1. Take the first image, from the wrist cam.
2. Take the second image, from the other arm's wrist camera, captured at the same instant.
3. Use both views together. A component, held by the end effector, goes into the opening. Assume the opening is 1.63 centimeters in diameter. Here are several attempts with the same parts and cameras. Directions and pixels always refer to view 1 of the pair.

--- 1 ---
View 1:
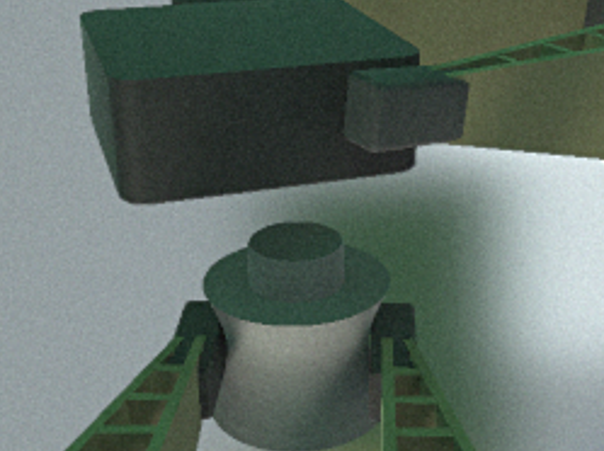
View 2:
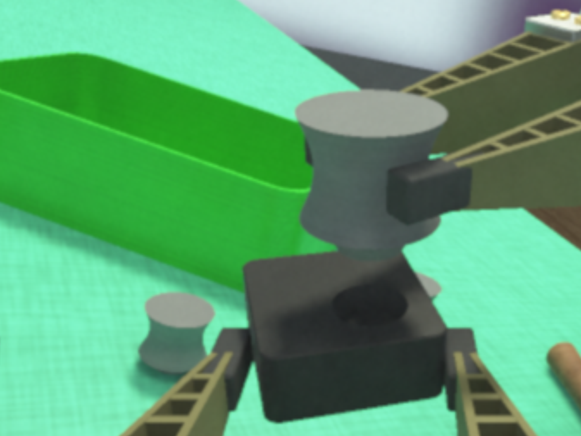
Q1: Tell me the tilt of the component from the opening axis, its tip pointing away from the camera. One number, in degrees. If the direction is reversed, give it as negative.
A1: 0

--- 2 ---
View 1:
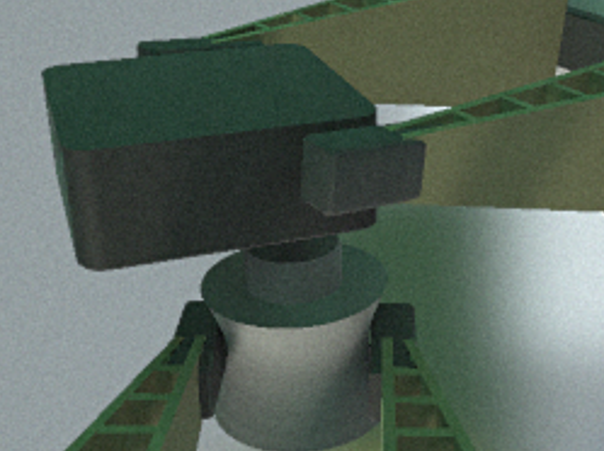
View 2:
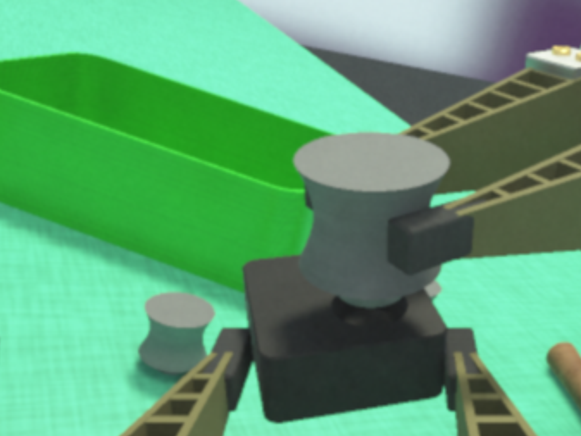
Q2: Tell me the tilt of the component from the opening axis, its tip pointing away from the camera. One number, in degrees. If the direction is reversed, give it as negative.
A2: 0

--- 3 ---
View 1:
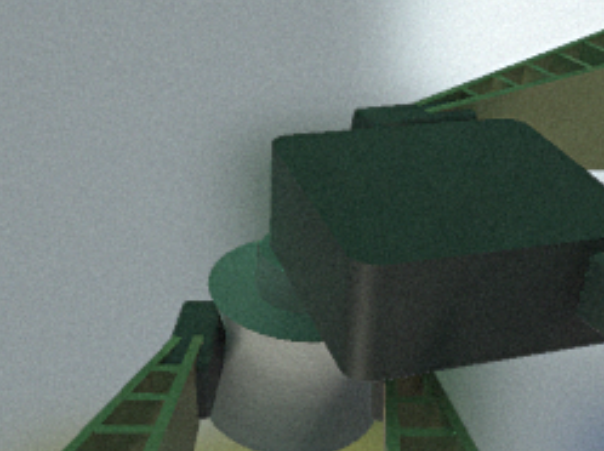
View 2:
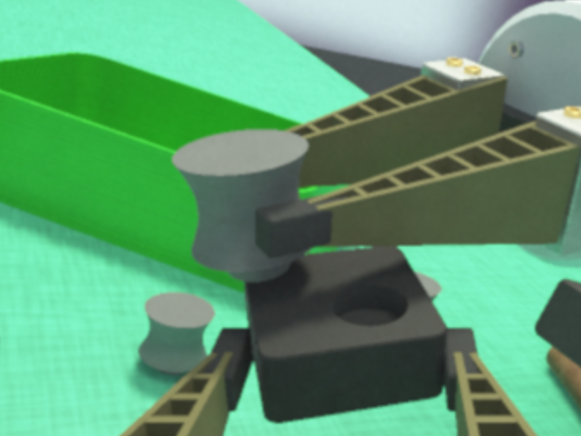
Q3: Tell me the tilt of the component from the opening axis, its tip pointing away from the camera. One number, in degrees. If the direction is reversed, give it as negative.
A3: -3

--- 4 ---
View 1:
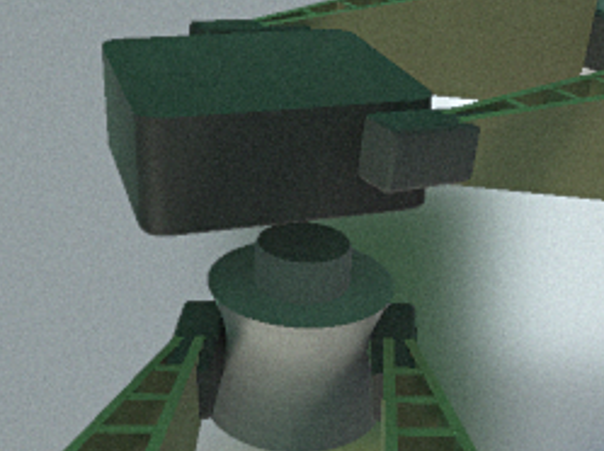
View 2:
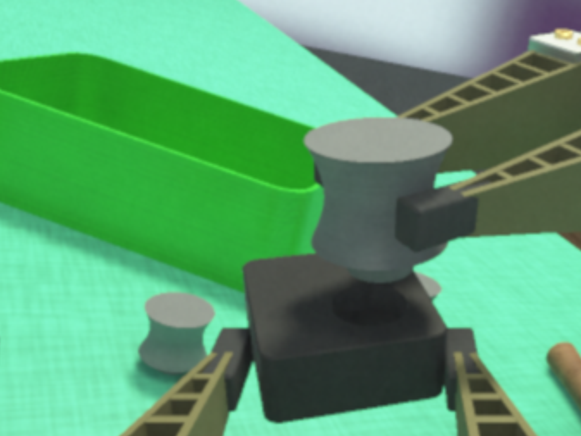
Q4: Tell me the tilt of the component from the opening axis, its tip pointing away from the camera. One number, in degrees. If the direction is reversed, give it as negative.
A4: 0

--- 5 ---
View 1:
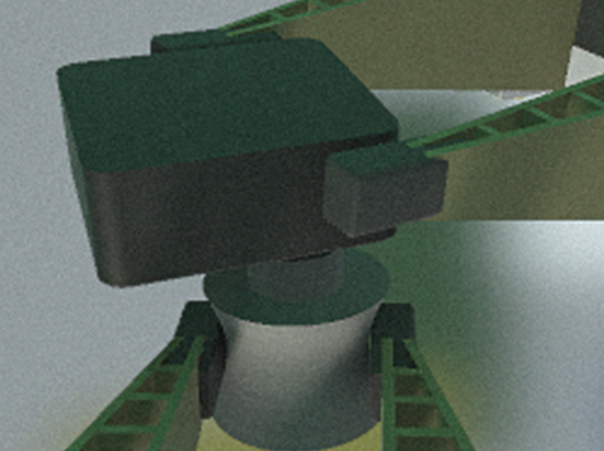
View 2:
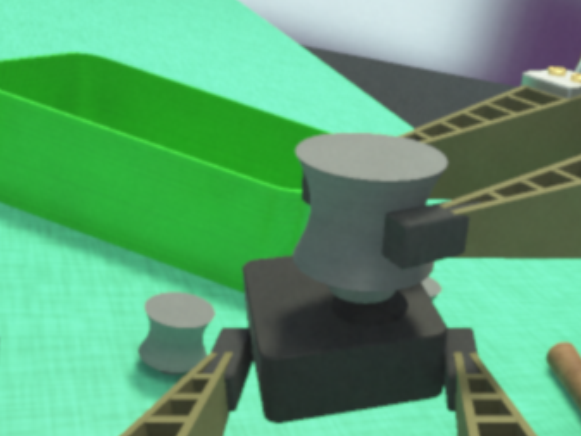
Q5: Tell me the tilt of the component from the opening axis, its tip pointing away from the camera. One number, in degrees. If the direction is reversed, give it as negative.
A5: +5
